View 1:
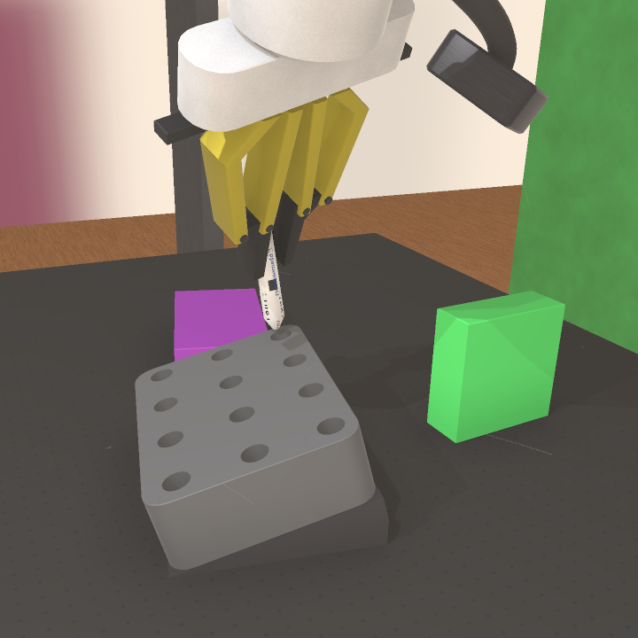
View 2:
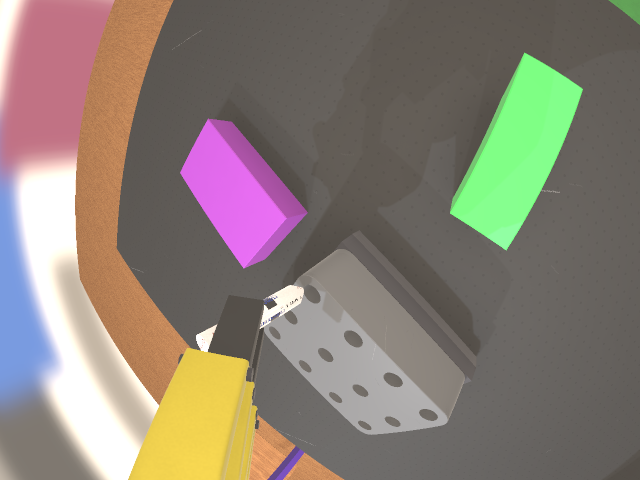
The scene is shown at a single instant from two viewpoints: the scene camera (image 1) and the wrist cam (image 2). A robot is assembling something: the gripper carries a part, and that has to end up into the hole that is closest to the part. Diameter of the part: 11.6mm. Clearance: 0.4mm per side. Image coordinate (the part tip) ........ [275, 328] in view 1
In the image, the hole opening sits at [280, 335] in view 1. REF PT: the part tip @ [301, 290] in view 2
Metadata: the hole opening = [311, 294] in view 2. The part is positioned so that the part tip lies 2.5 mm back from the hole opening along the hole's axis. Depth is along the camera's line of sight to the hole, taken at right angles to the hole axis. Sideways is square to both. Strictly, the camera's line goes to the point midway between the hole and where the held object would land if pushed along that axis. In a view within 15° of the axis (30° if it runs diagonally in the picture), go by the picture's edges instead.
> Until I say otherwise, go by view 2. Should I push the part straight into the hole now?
Not yet. Swing the part's rear end 4° toward the bottom of the picture and 7° further from the camera, pivoting on its tip. Shift the part 5.4 mm toward the bottom of the picture and 1.6 mm nearer to the camera. Then push it straight in.

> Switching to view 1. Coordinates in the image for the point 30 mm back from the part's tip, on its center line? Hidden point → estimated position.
[268, 277]

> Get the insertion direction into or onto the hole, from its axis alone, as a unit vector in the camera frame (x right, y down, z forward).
[0.23, 0.88, 0.41]

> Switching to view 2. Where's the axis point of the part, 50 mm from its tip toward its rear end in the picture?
[231, 331]

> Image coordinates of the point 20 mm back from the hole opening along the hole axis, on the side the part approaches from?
[287, 313]

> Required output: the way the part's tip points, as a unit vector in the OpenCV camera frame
[0.60, -0.24, 0.76]

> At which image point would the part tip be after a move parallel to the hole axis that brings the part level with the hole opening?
[304, 287]

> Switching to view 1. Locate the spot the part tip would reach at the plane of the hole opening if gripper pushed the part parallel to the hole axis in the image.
[277, 332]

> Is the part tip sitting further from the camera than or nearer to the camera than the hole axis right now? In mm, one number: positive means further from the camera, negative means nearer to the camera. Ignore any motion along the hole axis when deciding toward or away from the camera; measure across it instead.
5.4

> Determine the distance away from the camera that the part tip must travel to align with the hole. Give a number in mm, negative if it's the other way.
-5.4

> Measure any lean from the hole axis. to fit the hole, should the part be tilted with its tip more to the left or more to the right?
right
